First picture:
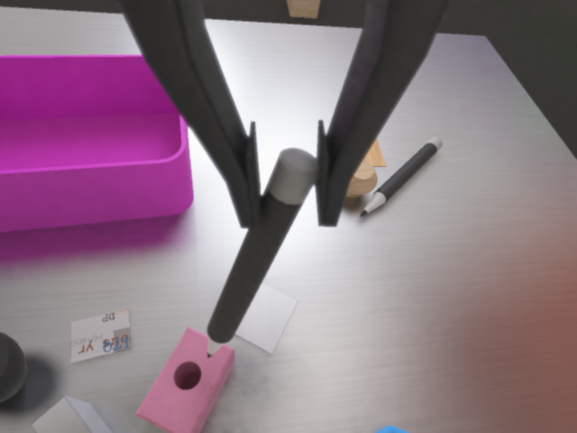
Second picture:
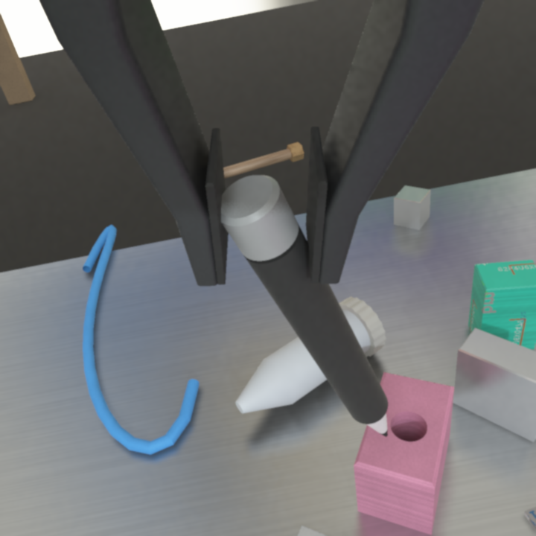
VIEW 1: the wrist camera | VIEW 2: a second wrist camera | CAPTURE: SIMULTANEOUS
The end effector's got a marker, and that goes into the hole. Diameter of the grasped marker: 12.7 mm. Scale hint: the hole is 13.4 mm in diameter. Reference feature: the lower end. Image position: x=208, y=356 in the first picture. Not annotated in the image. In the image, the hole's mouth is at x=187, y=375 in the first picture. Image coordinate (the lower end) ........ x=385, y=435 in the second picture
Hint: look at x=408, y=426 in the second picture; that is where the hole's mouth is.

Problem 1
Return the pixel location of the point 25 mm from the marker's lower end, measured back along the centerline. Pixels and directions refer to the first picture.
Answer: x=219, y=332
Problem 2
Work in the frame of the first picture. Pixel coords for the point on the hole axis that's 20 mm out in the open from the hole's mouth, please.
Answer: x=182, y=367
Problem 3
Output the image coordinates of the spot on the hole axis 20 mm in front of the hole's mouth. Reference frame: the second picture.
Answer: x=409, y=391
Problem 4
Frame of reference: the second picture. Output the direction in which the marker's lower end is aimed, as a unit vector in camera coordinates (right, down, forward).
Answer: [0.37, 0.59, 0.72]
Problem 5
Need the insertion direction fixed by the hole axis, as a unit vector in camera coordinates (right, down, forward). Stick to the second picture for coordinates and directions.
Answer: [0.15, 0.79, 0.59]
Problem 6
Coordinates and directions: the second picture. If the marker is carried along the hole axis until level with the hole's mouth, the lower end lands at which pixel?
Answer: x=386, y=446
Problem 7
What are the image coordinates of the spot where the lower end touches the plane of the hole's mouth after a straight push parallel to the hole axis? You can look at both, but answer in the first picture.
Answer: x=209, y=359
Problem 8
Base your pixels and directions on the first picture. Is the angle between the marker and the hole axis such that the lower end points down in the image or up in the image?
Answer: Down
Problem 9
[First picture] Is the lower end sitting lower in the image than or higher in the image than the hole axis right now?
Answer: Higher
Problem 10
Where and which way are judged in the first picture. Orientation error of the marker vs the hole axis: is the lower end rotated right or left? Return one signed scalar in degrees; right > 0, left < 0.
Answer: -13
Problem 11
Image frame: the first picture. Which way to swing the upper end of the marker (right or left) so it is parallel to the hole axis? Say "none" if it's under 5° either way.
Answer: Left
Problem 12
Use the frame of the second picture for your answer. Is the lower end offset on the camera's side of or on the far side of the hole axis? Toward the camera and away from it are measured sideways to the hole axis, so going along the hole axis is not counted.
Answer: Camera's side
